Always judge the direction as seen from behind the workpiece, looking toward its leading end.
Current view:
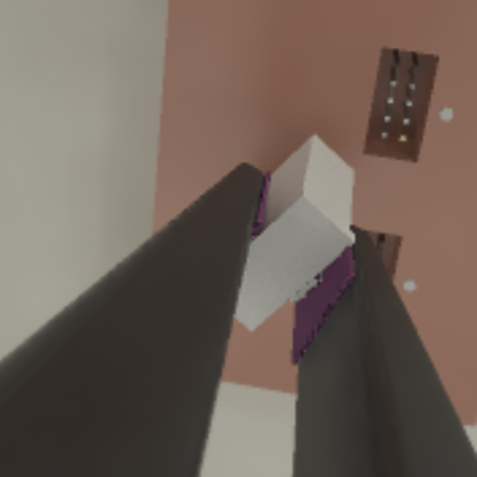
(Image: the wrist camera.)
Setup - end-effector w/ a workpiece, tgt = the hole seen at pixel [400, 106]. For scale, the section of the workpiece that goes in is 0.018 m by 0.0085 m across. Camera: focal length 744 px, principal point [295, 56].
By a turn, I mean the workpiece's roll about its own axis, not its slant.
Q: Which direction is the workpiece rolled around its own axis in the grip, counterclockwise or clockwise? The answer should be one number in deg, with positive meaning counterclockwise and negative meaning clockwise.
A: -13.0
